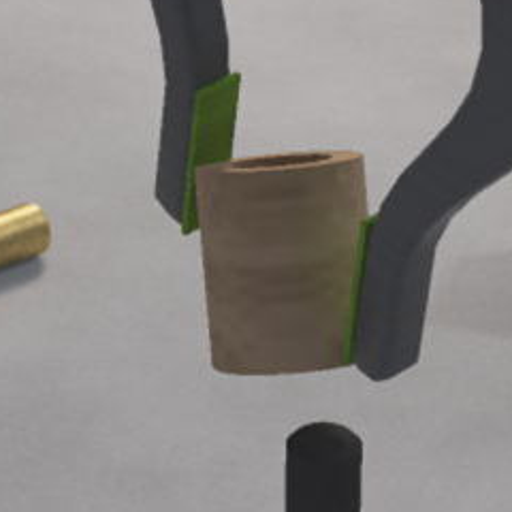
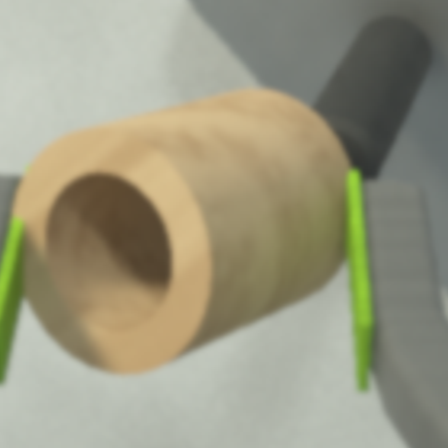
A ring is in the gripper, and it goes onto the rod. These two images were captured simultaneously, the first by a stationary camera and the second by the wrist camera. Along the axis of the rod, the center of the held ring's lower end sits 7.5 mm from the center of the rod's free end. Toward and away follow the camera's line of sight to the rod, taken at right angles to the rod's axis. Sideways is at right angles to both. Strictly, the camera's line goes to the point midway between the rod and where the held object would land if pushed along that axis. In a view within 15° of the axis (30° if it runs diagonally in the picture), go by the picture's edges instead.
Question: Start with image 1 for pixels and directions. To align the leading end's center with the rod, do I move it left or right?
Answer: right

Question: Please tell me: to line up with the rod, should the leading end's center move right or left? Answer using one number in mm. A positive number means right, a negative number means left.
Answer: 3.1

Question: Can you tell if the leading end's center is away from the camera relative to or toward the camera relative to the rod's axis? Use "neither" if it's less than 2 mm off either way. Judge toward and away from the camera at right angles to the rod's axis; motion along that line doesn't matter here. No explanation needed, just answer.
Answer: away

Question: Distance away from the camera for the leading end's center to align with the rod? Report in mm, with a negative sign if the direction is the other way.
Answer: -2.7

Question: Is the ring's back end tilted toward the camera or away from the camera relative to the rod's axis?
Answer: away

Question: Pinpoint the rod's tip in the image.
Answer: (324, 436)

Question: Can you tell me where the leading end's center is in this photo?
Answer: (296, 361)

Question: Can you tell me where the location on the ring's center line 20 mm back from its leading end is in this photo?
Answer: (280, 175)

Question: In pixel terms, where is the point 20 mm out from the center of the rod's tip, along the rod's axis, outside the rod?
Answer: (327, 268)

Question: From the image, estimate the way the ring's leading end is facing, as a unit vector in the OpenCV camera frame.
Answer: [0.09, 1.00, 0.02]

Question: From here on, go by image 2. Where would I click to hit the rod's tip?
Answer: (331, 164)

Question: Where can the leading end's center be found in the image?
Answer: (263, 196)

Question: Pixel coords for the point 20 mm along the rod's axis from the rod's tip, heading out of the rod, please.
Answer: (276, 265)

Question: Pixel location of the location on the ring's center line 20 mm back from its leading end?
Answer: (119, 247)

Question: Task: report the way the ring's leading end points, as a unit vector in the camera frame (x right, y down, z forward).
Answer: [0.53, -0.08, 0.84]

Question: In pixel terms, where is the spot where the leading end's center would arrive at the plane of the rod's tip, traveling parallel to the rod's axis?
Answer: (285, 161)

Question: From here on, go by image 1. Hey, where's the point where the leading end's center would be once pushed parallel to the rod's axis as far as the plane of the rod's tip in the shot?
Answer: (295, 423)

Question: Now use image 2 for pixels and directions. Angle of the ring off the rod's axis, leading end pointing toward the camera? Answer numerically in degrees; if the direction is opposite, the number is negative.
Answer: -1
